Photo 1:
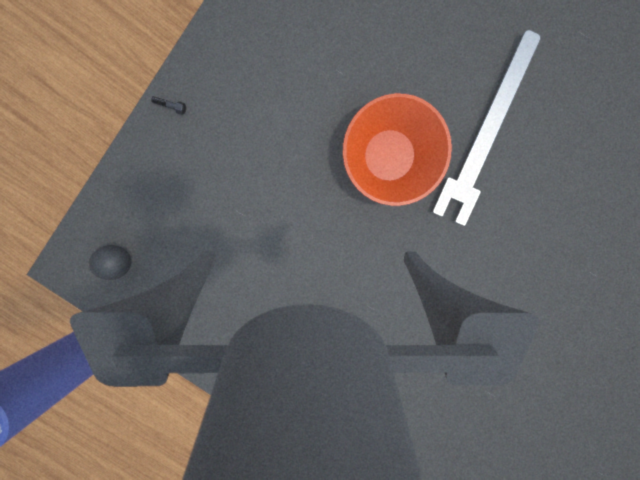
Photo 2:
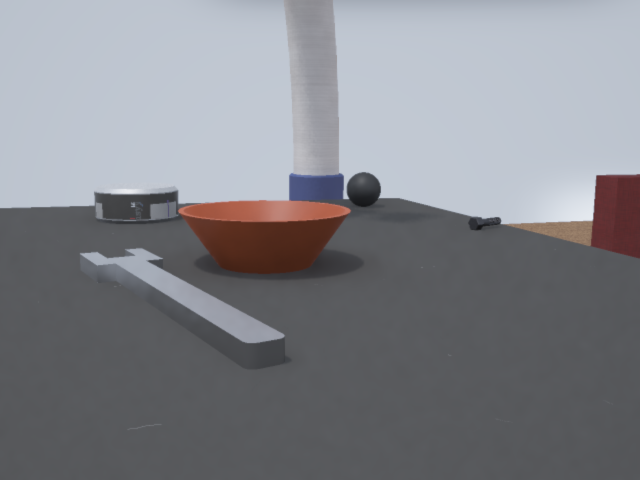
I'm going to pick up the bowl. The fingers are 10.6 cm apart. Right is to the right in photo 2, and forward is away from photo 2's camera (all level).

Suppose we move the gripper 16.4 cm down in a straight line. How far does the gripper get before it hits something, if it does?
All the way
